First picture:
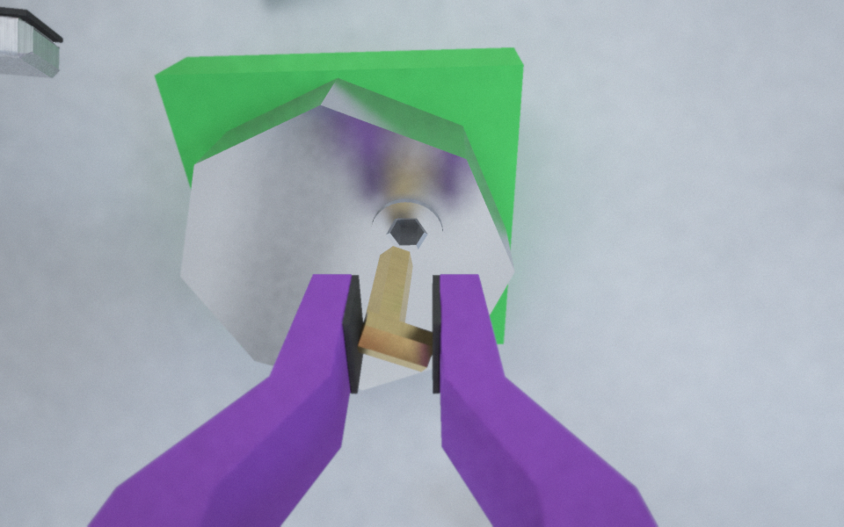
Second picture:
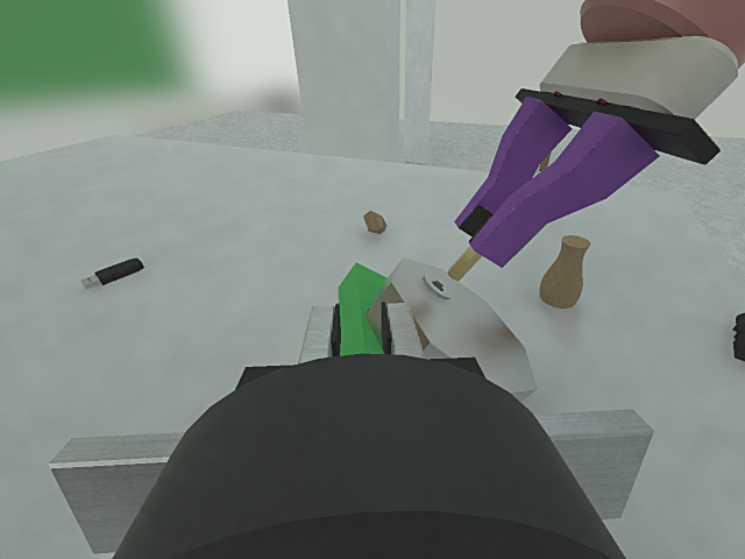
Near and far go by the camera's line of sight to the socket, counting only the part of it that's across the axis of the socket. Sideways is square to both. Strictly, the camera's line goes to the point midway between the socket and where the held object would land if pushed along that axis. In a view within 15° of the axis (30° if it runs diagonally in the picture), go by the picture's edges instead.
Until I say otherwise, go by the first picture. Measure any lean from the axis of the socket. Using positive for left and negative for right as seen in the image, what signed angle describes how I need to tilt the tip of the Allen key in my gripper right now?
2°

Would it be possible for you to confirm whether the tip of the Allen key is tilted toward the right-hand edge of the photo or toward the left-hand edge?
It is tilted toward the right-hand edge.

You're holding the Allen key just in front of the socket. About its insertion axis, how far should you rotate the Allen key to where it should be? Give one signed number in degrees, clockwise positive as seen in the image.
-23°

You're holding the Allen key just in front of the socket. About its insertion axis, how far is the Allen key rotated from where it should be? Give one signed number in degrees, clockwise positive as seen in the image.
+23°

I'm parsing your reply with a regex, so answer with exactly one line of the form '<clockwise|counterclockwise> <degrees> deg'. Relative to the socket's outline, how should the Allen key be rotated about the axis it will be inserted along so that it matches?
counterclockwise 23 deg

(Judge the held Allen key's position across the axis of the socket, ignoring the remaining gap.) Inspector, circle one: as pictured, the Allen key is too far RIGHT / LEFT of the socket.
Left

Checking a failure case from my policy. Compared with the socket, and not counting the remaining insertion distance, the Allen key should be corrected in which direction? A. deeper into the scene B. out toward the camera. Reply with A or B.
B
